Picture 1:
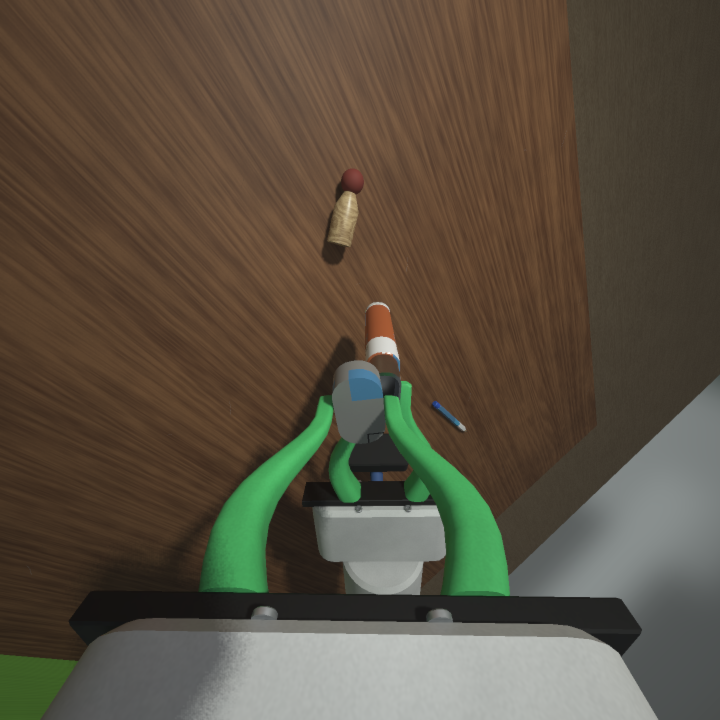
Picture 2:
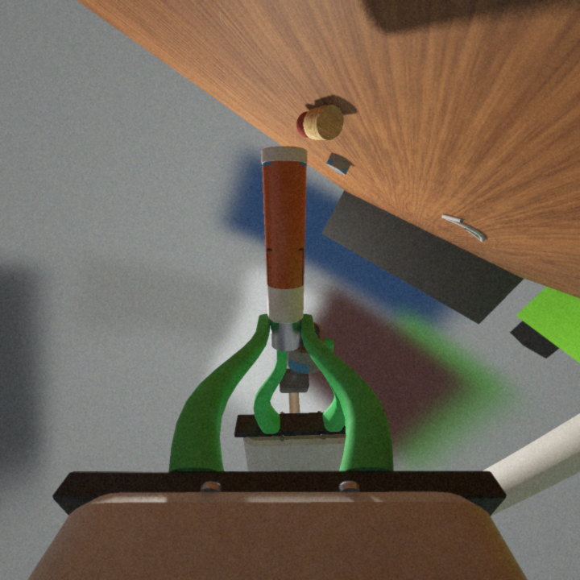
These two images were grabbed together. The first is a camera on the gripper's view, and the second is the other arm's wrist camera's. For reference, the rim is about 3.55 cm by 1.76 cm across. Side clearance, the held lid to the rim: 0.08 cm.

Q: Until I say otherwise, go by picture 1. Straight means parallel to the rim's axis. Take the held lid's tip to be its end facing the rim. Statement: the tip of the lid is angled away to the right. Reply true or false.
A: false

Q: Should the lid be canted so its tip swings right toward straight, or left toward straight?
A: Right

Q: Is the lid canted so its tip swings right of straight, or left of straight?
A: Left

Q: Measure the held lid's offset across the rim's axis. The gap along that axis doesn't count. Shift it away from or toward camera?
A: Away

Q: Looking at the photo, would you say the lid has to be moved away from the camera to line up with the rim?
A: Yes

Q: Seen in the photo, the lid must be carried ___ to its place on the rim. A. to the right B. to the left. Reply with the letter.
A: A

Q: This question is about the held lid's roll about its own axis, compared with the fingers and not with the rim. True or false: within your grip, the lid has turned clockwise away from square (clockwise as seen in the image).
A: False

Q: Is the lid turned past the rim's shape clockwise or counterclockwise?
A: counterclockwise

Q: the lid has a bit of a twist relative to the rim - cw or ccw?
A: ccw
